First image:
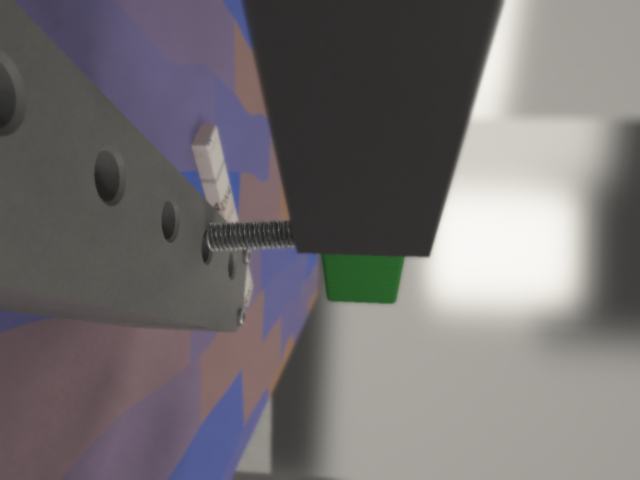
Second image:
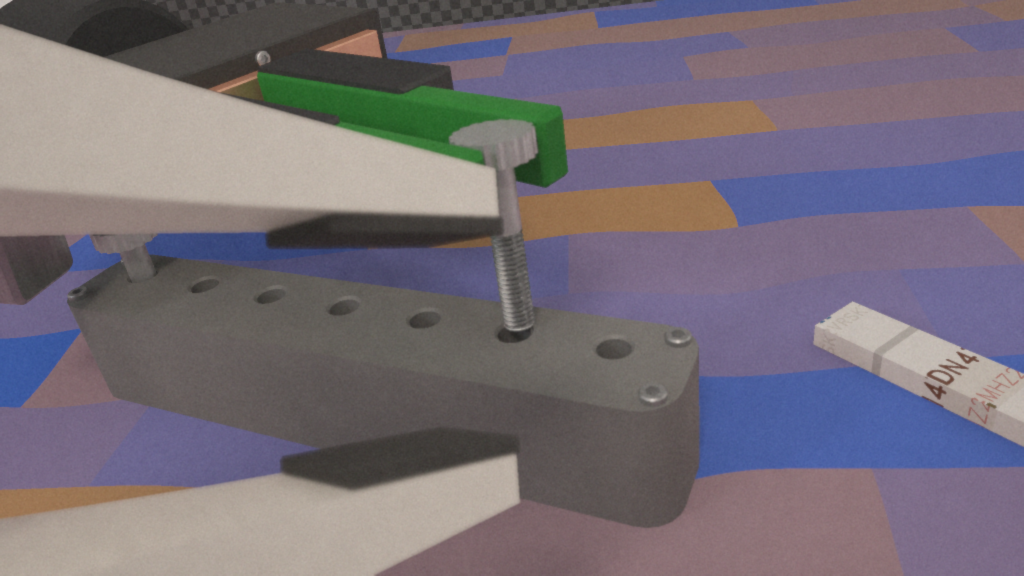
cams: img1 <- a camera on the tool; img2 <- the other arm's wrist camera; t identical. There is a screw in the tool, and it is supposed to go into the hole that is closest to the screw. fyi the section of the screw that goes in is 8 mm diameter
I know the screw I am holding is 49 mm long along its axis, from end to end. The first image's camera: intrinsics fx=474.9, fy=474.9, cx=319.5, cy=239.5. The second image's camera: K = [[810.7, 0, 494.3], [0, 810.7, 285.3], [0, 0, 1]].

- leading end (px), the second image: (519, 323)
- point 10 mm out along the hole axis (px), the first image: (244, 248)
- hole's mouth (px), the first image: (207, 247)
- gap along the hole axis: 0.0004 m
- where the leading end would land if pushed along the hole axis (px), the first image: (209, 237)
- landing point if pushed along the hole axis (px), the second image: (519, 325)
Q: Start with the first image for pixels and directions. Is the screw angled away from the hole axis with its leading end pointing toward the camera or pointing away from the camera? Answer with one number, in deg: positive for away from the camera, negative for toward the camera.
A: 1
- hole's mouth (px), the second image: (513, 331)
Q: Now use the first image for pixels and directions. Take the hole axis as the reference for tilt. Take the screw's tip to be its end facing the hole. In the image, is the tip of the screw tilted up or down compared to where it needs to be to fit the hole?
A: down
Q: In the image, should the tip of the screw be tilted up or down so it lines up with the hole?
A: up
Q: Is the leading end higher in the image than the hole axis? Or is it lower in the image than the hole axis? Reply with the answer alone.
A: higher
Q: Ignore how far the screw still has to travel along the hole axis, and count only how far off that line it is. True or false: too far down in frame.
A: False
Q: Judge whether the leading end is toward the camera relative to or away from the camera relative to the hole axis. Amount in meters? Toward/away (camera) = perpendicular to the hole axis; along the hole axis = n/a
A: away, 0.0009 m
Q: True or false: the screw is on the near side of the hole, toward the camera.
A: False
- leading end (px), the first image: (210, 237)
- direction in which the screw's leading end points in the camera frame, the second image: [0.14, 0.88, 0.45]
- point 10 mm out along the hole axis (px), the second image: (508, 297)
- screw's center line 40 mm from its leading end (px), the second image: (497, 171)
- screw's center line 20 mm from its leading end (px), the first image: (283, 233)
